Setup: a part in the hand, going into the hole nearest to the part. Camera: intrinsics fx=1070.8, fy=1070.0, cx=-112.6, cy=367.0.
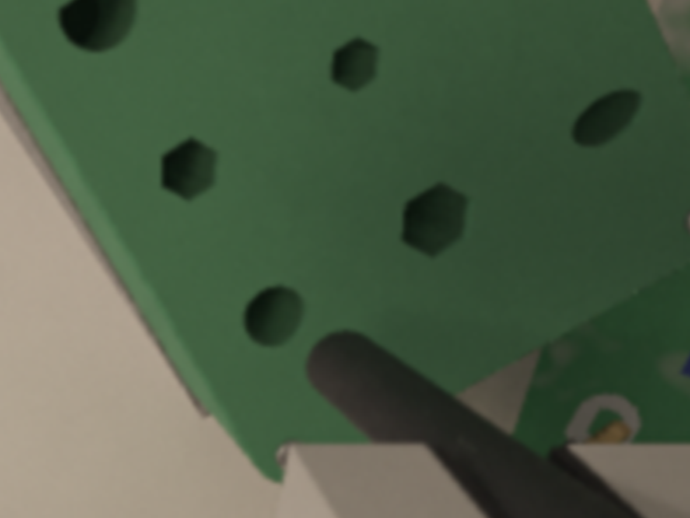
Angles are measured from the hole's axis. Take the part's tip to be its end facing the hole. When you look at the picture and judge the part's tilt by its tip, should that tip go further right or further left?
The tip should go further left.
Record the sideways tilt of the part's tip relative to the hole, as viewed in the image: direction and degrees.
Right, 3°
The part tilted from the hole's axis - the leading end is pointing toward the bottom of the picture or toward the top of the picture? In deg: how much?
down, 1 degree
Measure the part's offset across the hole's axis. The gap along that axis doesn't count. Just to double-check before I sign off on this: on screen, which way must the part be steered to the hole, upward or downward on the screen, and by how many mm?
Downward, 1.0 mm
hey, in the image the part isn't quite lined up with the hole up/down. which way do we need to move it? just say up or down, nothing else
down
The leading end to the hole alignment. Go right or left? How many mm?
right, 1.1 mm
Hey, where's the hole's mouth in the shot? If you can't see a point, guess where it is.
[275, 316]
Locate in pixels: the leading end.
[342, 364]
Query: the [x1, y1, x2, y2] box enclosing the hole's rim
[243, 285, 307, 347]
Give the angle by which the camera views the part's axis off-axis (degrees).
25 degrees
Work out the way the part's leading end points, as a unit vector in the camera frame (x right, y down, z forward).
[0.06, -0.28, 0.96]
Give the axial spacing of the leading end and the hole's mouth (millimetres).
27.7 mm
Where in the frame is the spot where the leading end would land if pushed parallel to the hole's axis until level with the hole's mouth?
[268, 310]
